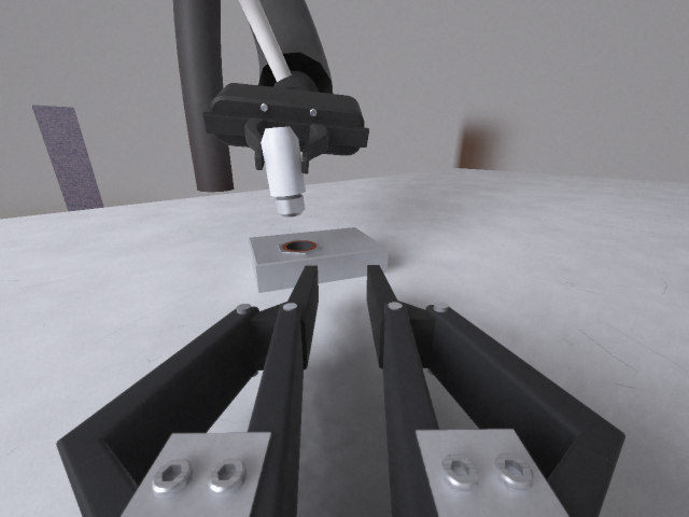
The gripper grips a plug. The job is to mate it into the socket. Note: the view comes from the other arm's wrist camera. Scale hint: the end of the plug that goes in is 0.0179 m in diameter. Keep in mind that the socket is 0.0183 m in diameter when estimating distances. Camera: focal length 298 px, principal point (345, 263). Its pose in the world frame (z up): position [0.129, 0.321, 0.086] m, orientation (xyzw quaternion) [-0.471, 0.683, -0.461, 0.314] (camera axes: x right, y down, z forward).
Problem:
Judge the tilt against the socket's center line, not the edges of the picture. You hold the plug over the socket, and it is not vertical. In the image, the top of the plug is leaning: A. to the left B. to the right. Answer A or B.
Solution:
A
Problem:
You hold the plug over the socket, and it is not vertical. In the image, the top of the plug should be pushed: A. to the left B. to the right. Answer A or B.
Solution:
B
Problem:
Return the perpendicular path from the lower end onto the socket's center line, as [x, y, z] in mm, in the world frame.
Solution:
[0.3, -3.9, 0.0]
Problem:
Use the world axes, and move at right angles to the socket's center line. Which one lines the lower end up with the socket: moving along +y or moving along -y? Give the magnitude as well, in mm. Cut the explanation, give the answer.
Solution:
-y, 4 mm
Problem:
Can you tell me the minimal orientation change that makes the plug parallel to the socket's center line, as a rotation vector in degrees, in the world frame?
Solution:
[5, -1, 0]
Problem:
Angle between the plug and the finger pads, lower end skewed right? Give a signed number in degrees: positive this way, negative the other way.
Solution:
10
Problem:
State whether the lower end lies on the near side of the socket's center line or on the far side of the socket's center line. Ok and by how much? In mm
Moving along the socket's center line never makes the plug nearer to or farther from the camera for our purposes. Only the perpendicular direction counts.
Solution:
Hard to tell from this view: somewhere between 5 mm to the near side and 5 mm to the far side. I'd look again from closer, or from another side.
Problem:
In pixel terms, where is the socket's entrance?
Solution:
(299, 245)
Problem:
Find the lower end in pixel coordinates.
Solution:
(292, 214)
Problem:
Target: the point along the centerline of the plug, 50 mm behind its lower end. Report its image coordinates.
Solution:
(278, 131)
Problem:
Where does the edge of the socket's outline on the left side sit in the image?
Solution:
(286, 246)
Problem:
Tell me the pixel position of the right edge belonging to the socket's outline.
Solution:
(312, 245)
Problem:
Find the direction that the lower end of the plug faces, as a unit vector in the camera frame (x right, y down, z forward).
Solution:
[0.09, 0.92, 0.39]
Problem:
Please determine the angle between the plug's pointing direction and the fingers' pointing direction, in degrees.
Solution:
70°
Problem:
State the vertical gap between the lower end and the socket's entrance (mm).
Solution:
22 mm
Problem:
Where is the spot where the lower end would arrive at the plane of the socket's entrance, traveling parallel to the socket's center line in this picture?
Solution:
(294, 246)
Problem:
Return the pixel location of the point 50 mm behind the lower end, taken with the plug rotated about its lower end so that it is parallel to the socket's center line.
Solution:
(286, 130)
